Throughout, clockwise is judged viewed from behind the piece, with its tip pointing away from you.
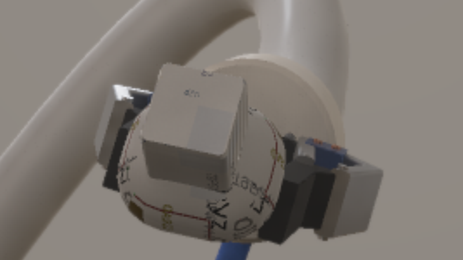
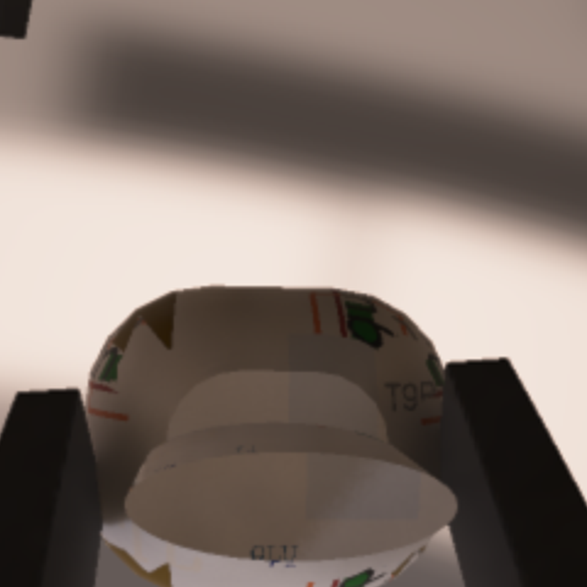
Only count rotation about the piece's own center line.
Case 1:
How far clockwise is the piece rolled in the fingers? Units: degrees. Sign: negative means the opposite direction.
5

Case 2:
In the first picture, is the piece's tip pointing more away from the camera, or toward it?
toward
